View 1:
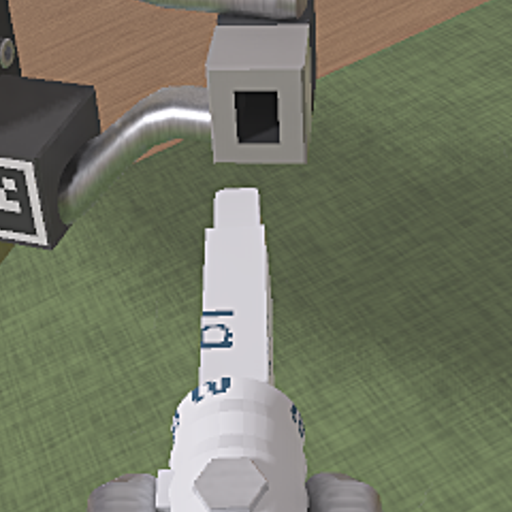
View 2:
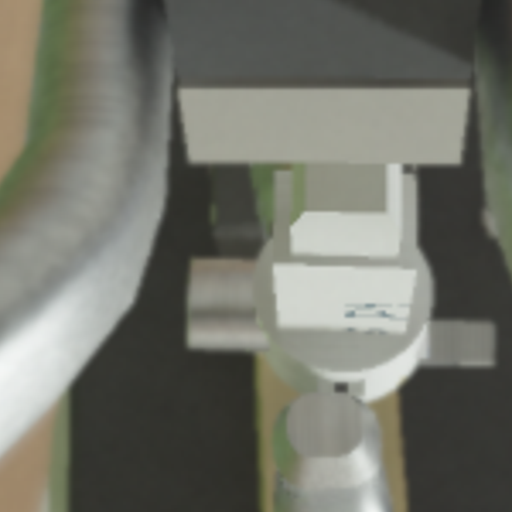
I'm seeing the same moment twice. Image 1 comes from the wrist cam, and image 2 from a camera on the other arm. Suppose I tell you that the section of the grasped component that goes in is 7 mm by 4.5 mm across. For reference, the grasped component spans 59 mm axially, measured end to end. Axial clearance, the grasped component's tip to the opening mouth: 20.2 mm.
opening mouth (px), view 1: (257, 117)
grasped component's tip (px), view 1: (239, 207)
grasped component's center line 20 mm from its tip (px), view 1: (238, 335)
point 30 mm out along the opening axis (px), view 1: (230, 276)
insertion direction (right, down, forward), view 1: [0.14, -0.57, 0.81]
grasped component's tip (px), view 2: (346, 183)
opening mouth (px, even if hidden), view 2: (322, 54)
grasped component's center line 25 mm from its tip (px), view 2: (342, 268)
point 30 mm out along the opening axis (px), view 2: (325, 236)
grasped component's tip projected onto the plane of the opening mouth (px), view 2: (347, 54)
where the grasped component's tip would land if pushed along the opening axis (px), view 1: (256, 108)

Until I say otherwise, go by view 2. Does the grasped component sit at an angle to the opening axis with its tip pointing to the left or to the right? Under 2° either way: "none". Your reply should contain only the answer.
none

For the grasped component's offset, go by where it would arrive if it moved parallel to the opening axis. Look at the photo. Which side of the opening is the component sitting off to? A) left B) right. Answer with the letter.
B

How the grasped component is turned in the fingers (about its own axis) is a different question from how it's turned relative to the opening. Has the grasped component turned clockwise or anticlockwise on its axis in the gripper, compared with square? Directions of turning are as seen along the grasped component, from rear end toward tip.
anticlockwise

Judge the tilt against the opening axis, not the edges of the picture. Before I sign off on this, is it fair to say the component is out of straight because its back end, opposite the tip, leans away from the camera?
Yes

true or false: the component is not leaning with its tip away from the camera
true

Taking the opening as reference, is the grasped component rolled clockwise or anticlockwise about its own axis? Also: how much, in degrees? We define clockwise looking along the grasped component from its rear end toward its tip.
1.5° anticlockwise
